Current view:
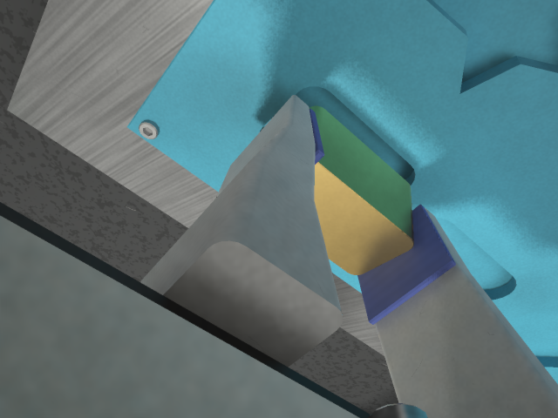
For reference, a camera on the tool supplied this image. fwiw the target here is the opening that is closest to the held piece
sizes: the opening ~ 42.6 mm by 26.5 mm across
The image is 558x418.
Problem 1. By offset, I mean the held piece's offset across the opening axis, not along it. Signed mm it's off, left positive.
-1 mm
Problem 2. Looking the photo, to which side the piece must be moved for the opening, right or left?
Left
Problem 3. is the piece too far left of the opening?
no
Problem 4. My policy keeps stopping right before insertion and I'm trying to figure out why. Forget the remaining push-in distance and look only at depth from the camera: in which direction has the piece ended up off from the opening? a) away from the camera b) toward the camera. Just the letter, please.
b
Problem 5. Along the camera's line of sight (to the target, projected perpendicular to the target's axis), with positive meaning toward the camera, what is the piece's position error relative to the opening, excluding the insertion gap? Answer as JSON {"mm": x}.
{"mm": 2}
